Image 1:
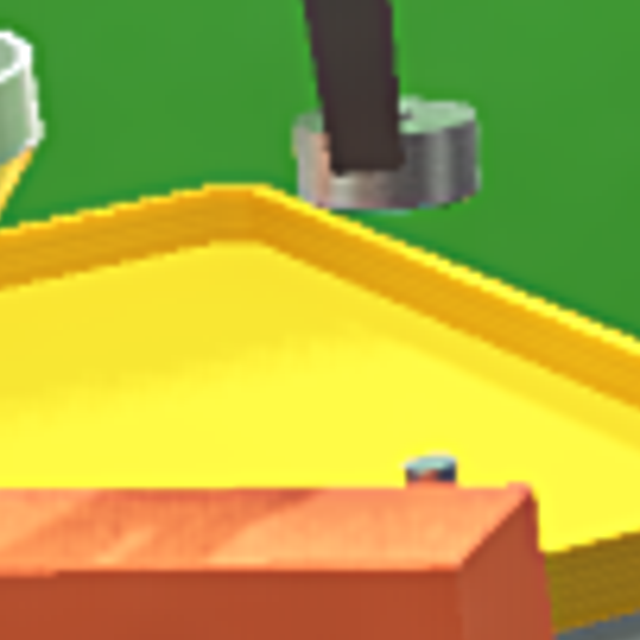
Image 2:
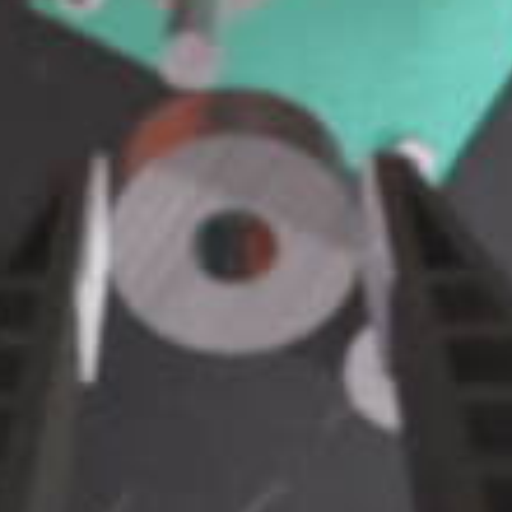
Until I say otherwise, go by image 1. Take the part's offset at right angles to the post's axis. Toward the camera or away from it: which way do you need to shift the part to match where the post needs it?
Toward
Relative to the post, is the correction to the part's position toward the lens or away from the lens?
Toward the lens
